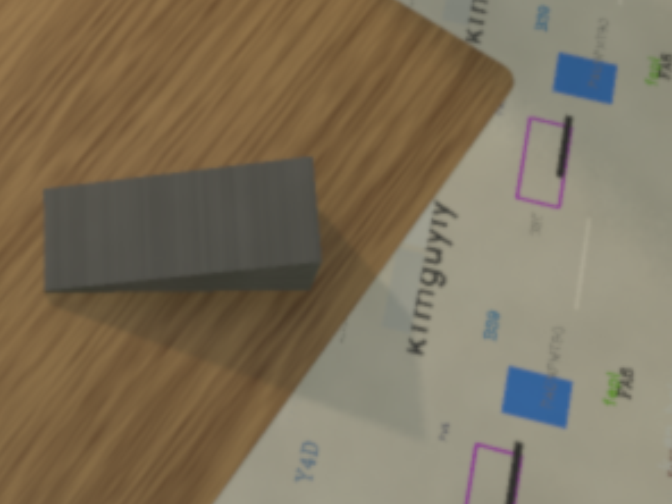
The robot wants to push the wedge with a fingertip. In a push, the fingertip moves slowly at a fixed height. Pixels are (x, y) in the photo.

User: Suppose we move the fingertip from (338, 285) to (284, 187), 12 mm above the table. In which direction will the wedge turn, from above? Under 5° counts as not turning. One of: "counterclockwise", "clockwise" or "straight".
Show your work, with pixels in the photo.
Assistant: In the photo, it goes mostly up.
The center of mass is at (213, 229).
The push's line passes right of the center of mass.
Pushing up, right of the center of mass, turns it counterclockwise.
Answer: counterclockwise
